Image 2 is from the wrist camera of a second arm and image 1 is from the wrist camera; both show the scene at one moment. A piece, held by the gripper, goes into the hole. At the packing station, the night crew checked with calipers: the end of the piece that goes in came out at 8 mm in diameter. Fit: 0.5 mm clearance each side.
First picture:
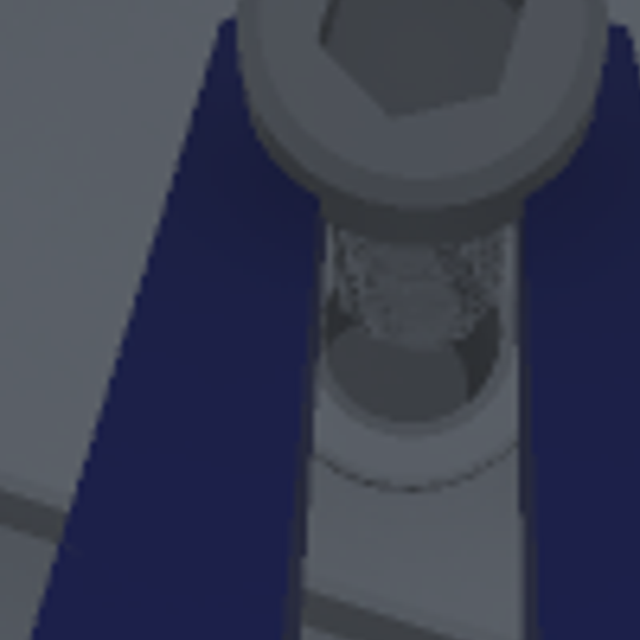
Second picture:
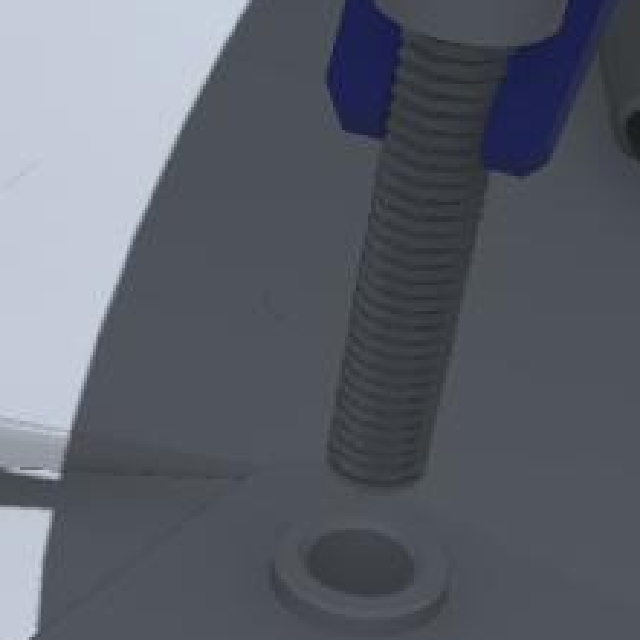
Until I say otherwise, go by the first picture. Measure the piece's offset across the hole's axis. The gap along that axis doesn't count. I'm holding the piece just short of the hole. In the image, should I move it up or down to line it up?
down
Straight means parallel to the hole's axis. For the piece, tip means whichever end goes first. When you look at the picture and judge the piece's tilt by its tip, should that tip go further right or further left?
The tip should go further left.
